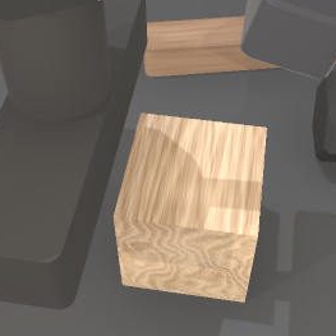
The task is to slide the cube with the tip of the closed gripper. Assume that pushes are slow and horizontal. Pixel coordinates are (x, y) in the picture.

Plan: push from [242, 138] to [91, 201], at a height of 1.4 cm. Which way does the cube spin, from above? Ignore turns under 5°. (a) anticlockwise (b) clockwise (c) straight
a
